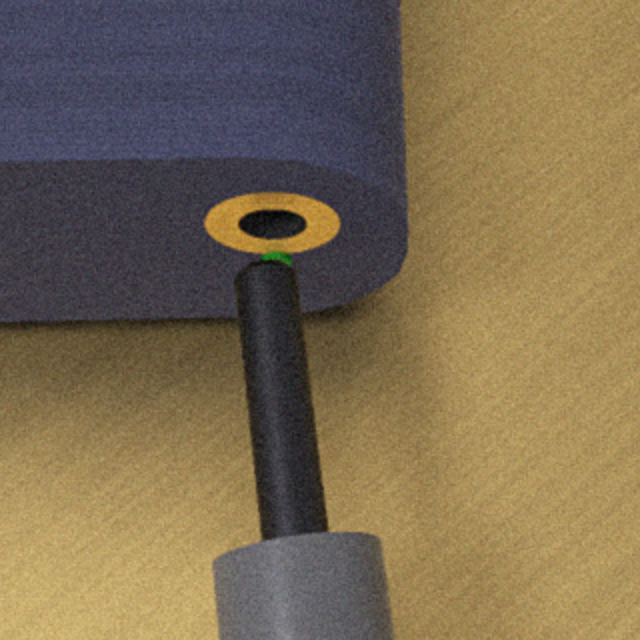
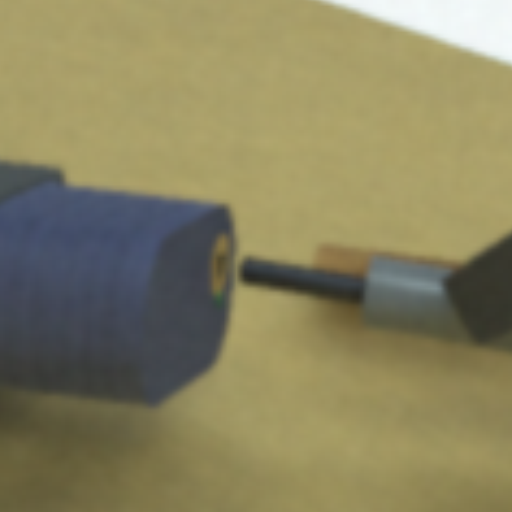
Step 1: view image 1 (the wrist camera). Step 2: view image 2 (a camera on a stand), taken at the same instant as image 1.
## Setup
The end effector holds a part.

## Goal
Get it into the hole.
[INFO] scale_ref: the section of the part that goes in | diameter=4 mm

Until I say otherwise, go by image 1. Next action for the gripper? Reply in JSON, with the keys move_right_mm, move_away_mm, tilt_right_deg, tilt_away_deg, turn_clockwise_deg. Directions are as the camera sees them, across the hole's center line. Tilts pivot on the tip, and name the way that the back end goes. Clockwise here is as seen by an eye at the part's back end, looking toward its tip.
{"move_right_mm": 0.5, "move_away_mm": -0.3, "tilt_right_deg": -7, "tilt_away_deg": -4, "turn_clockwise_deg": 0}
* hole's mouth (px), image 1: x=272, y=223
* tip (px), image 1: x=264, y=268
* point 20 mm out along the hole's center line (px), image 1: x=269, y=532
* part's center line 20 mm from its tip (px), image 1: x=301, y=587
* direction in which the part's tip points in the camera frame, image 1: [-0.15, -0.90, 0.42]
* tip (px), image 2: x=239, y=269
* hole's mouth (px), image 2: x=220, y=264
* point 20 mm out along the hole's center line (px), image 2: x=360, y=282
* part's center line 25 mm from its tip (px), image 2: x=417, y=300
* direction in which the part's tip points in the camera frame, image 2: [-0.99, -0.17, -0.03]
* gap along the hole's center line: 0.0030 m
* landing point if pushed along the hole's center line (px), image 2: x=219, y=267
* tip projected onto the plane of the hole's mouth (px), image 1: x=265, y=225
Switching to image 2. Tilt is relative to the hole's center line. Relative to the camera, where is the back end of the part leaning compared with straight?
Away from the camera
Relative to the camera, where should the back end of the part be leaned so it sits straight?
Toward the camera
